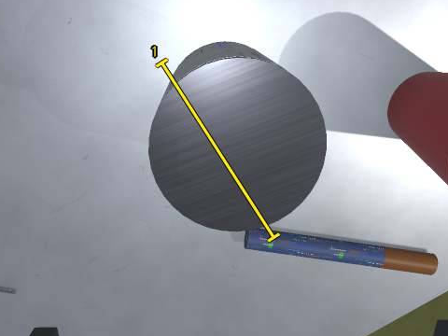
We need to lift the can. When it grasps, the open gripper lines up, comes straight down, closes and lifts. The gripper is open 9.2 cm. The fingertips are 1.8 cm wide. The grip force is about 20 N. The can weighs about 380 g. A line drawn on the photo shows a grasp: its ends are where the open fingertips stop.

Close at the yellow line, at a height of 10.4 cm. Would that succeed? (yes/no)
yes
